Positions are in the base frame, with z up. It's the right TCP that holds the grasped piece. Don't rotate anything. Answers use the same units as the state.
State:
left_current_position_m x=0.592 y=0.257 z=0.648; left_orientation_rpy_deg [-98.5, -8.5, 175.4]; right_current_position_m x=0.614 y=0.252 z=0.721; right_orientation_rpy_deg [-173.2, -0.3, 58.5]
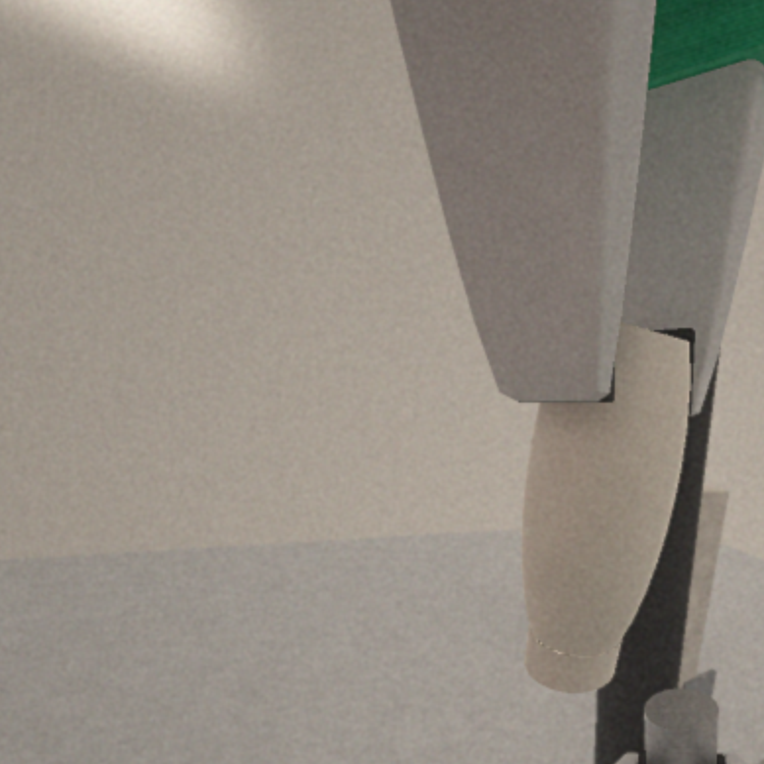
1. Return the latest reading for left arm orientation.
[-98.5, -8.5, 175.4]
